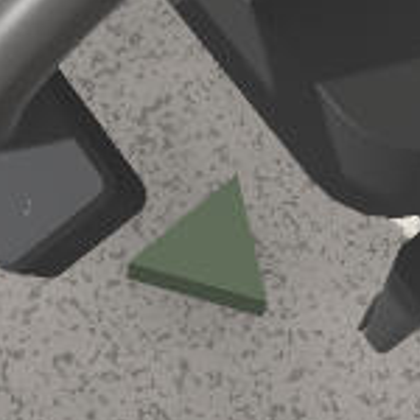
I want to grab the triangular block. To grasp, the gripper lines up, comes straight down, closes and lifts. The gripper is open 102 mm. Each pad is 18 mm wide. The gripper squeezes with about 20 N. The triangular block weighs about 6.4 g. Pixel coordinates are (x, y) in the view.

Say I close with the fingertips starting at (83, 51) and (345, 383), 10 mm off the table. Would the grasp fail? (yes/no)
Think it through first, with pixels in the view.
Way in: clear.
The fingers overlap it by 4 mm from their tips.
Width at the pads: 29 mm
Once gripped, the pads press on it head-on.
Weight: about 6.4 g
Center of mass: (209, 253), 5 mm horizontally from the middle of where it's gripped
The pads can hold that.
Answer: no
